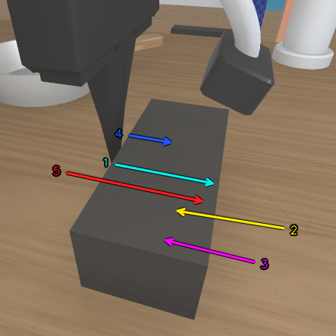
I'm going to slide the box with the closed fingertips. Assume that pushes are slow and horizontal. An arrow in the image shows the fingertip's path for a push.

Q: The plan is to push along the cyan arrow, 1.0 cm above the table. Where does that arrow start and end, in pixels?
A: From [116, 164] to [212, 183]

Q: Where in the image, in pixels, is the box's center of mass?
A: [167, 182]

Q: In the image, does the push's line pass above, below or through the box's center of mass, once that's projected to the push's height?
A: Above it

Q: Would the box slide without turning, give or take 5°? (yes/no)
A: no
